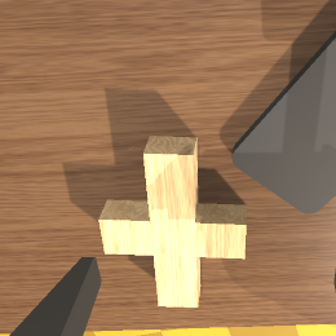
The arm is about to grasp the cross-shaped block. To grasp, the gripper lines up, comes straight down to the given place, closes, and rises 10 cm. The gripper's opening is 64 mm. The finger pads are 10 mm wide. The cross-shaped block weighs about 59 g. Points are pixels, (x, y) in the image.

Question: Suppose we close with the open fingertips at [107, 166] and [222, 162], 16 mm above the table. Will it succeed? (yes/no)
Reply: yes
